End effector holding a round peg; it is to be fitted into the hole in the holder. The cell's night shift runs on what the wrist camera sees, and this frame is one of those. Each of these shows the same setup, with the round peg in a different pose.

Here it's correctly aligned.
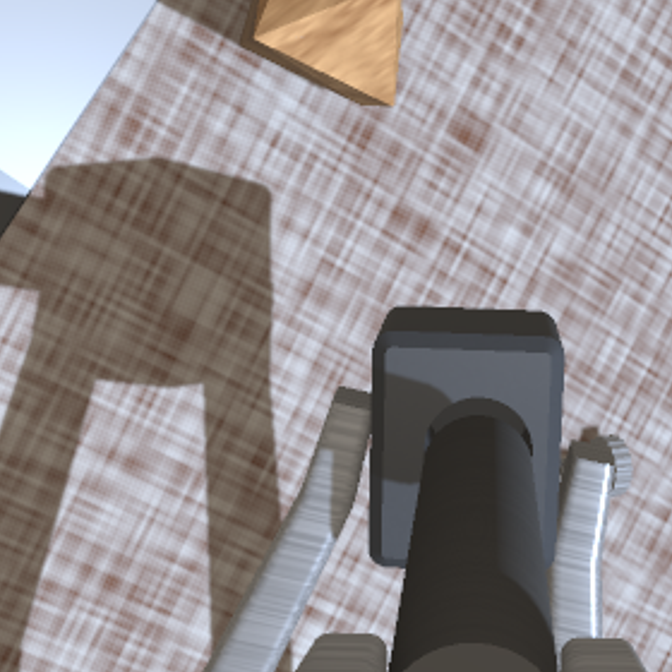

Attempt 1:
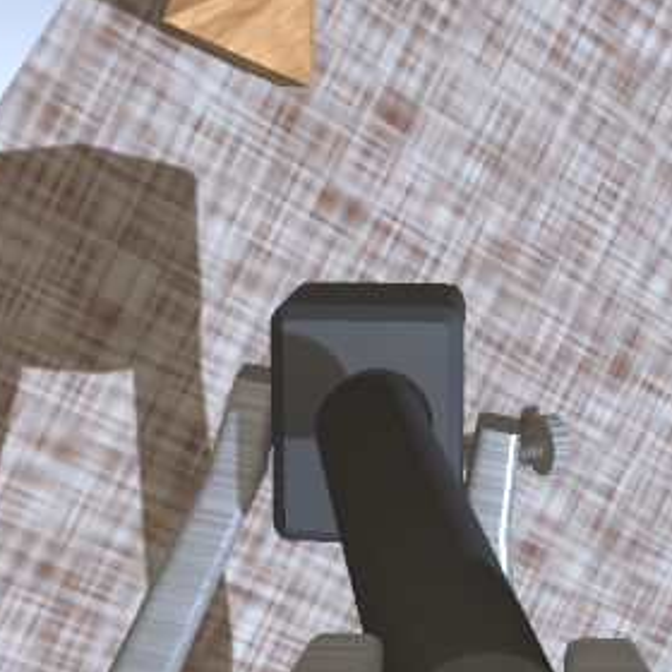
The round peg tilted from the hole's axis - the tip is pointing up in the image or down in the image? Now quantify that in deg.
Up, 4 deg
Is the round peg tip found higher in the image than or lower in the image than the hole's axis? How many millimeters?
Higher, 2.1 mm
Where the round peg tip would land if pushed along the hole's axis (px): [377, 408]
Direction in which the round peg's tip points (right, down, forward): [-0.19, -0.29, 0.94]
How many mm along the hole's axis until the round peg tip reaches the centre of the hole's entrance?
Unclear when looking along the axis: about 0 to 24 mm. A side view would settle it.

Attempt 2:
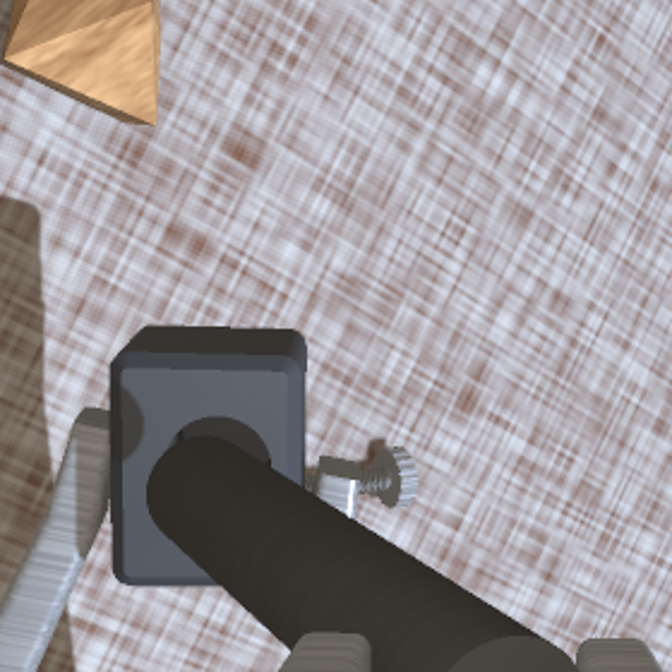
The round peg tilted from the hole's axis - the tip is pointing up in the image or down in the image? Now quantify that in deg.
Down, 1 deg
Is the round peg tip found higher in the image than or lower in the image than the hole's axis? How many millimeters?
Higher, 2.1 mm
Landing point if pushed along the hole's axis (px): [216, 454]
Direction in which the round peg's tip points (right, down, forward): [-0.44, -0.19, 0.88]
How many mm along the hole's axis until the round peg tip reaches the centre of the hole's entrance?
Unclear when looking along the axis: about 7 to 32 mm. A side view would settle it.

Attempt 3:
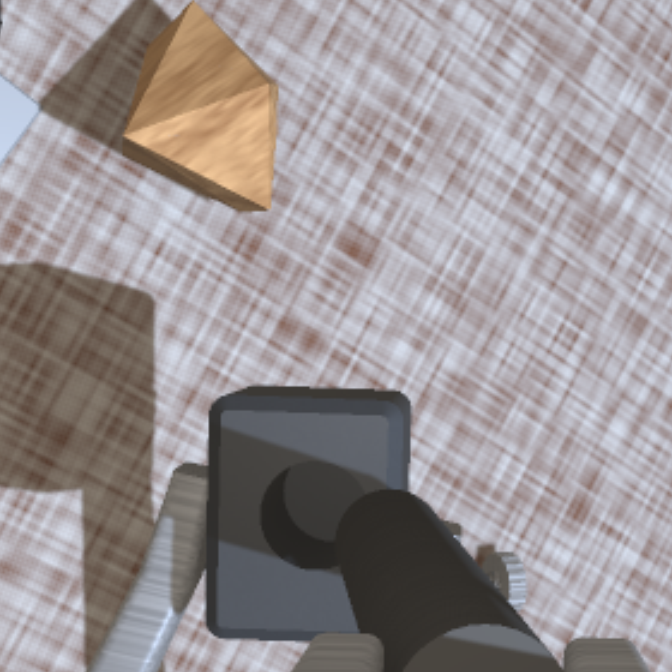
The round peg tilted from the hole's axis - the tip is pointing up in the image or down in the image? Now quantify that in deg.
0 deg
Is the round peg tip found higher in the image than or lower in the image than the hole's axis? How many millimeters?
Lower, 2.9 mm
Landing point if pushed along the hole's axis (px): [392, 535]
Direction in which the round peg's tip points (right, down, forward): [-0.16, -0.10, 0.98]
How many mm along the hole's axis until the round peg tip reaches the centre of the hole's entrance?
Unclear when looking along the axis: about 0 to 17 mm. A side view would settle it.

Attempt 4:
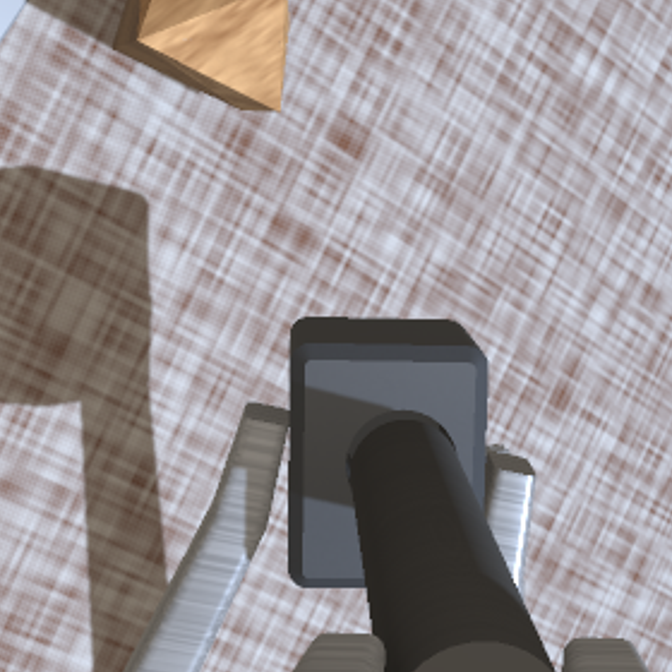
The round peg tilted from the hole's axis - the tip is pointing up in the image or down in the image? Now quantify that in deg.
0 deg
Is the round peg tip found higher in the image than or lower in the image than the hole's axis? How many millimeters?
0.0 mm
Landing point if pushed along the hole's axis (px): [402, 465]
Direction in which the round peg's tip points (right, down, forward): [-0.13, -0.22, 0.97]
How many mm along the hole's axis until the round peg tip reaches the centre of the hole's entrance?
Unclear when looking along the axis: about 0 to 14 mm. A side view would settle it.

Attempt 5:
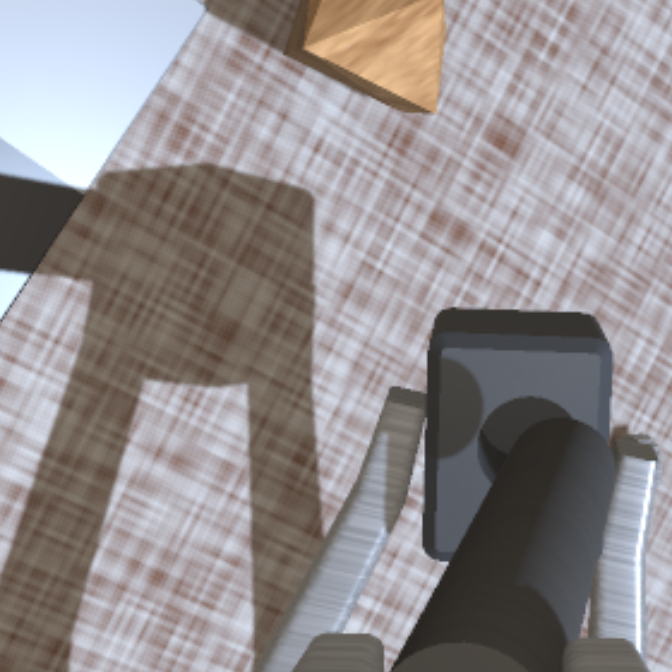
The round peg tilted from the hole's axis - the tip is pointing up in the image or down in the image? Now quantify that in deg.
0 deg
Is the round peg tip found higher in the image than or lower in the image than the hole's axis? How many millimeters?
Higher, 1.2 mm
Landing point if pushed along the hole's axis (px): [555, 440]
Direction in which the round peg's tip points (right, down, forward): [0.11, -0.22, 0.97]
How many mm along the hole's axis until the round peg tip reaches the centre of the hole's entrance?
Unclear when looking along the axis: about 4 to 30 mm. A side view would settle it.

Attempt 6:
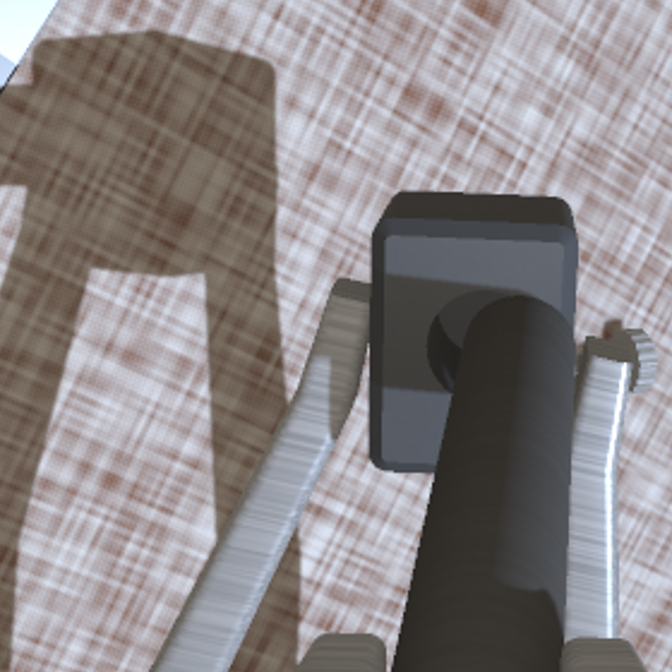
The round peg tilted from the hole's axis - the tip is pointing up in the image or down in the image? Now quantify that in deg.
Up, 8 deg
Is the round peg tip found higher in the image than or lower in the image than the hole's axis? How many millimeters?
Higher, 0.1 mm
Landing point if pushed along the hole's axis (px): [519, 347]
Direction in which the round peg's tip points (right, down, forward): [0.04, -0.42, 0.91]
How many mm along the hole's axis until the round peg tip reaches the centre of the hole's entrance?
Unclear when looking along the axis: about 0 to 10 mm. A side view would settle it.

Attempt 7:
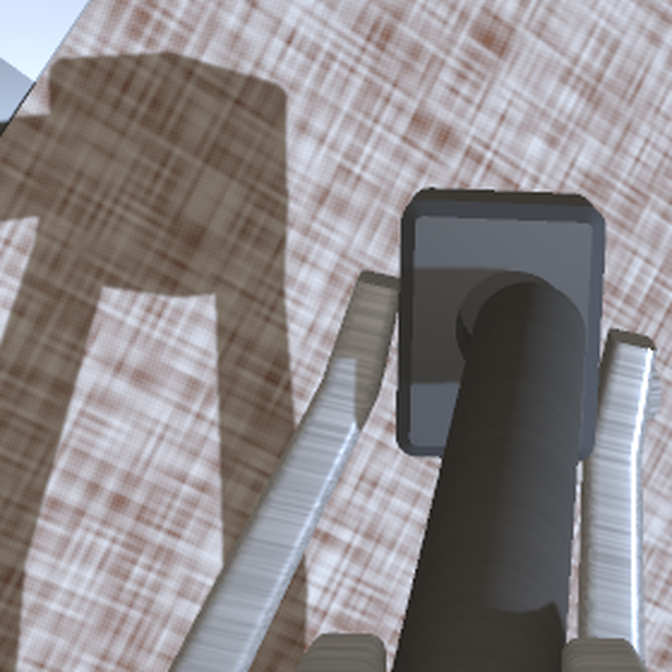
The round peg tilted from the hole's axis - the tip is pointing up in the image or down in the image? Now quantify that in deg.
Up, 13 deg
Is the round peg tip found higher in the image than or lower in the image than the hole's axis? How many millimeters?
Lower, 0.4 mm
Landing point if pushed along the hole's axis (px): [529, 331]
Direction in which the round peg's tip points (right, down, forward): [0.06, -0.44, 0.90]
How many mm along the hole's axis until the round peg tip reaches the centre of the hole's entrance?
Unclear when looking along the axis: about 0 to 12 mm. A side view would settle it.
